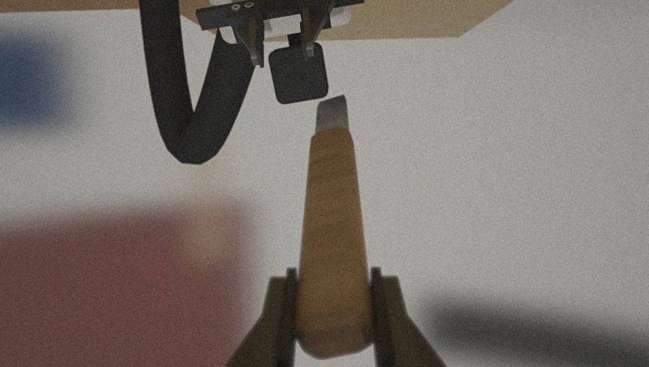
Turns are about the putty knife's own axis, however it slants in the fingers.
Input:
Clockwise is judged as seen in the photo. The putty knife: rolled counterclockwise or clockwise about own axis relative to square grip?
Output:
counterclockwise
